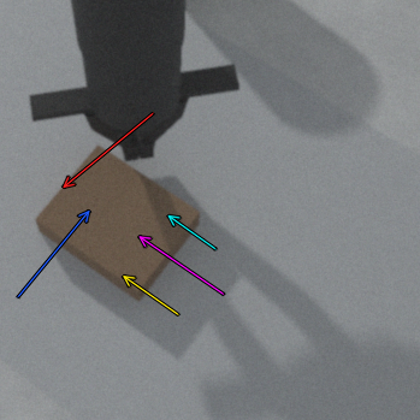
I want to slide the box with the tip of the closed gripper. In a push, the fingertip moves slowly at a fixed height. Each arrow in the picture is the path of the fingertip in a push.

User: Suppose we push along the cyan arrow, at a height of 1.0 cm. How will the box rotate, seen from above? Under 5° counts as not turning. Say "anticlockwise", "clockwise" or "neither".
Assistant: anticlockwise
